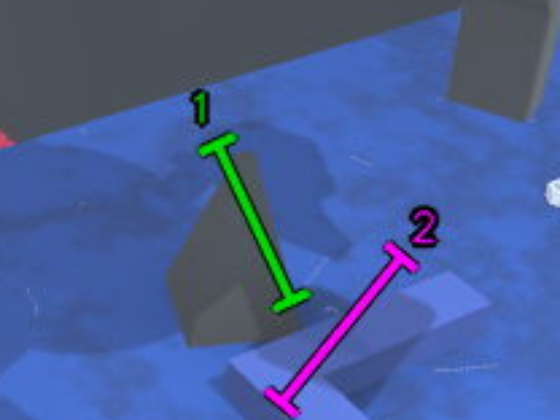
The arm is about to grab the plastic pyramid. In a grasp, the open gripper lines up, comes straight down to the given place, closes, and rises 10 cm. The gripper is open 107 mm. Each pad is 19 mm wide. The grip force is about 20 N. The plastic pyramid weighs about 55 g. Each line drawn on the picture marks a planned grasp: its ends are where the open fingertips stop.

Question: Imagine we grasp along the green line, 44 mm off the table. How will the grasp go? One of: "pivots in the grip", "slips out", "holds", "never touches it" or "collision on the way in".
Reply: holds
